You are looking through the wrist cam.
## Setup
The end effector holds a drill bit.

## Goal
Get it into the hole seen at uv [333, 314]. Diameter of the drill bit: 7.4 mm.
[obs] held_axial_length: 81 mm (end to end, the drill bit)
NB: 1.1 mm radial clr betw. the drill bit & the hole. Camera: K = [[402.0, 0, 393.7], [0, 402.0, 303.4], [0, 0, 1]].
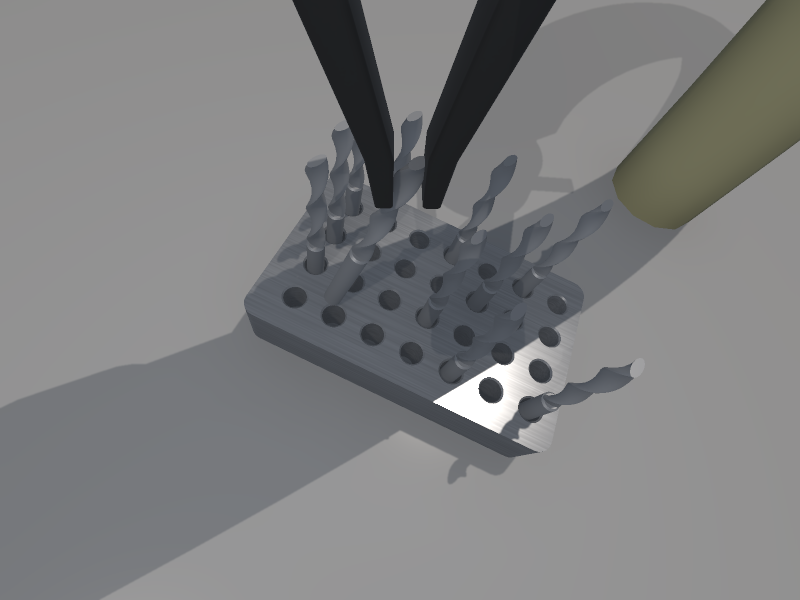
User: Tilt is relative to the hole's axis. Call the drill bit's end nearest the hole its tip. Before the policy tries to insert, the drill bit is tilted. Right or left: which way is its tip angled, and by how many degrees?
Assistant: Left, 12.5 degrees
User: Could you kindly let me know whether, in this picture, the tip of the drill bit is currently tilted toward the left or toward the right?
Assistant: The tip is tilted toward the left.
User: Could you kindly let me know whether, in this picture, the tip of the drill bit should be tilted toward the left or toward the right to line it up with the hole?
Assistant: The tip should be tilted toward the right.
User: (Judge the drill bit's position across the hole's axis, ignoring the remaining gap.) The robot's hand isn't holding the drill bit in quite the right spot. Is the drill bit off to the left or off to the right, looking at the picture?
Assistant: It's off to the left.
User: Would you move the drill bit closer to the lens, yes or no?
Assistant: Yes
